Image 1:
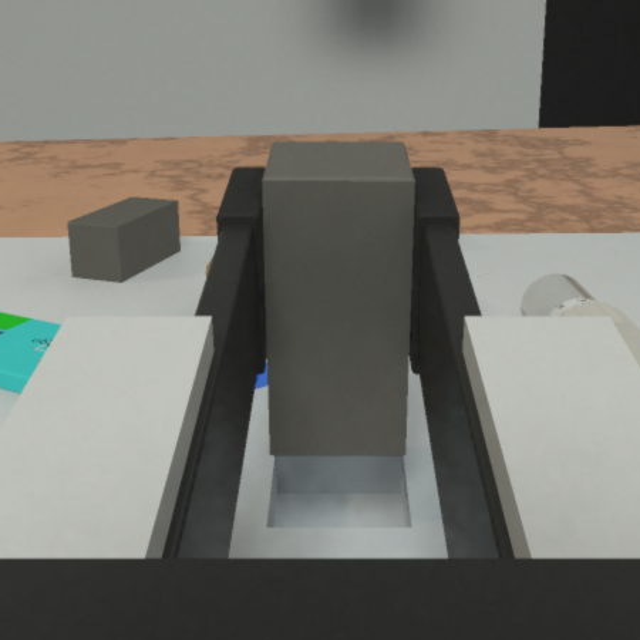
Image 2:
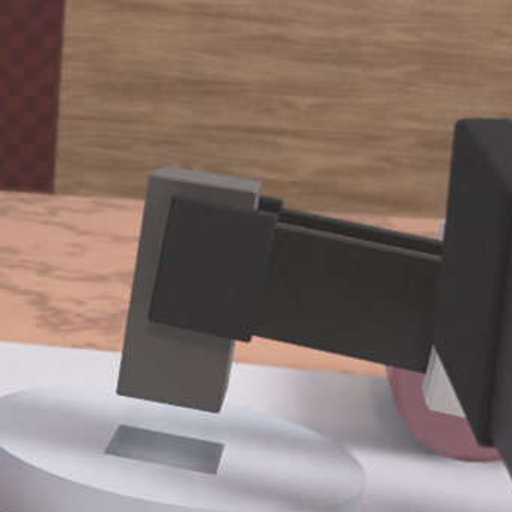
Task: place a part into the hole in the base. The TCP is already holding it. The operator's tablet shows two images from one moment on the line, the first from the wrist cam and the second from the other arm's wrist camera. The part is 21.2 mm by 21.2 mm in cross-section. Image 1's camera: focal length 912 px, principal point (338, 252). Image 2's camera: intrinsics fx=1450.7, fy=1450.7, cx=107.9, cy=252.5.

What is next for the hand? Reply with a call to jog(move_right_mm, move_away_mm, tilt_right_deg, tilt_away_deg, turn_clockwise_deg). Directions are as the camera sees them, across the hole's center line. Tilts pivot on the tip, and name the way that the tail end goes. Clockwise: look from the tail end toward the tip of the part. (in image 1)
jog(0.2, -0.3, 0, 0, 0)
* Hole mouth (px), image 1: (339, 484)
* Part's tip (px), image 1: (337, 421)
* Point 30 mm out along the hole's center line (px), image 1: (339, 325)
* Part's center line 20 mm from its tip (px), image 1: (338, 312)
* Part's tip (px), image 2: (173, 392)
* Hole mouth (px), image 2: (165, 448)
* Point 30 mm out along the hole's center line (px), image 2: (188, 309)
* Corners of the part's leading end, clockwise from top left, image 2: (132, 373), (225, 390), (217, 413), (118, 395)
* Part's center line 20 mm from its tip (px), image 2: (188, 298)
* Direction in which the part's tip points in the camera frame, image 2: [-0.15, 0.98, 0.16]
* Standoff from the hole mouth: 12.1 mm
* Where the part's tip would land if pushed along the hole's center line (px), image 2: (164, 448)
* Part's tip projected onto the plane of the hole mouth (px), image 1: (337, 483)
